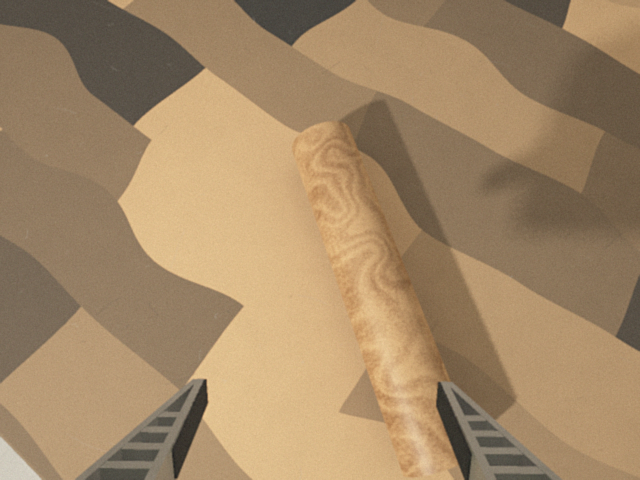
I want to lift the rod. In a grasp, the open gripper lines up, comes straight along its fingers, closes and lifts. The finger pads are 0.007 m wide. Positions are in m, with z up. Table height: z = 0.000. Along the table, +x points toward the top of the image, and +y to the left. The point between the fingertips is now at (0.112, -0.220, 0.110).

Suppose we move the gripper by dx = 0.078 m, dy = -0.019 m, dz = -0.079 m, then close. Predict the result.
It slips out of the fingers as they lift.

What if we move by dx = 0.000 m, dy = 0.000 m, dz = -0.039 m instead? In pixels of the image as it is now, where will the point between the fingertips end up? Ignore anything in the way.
(321, 393)

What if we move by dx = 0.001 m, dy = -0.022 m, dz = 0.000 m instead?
(411, 386)
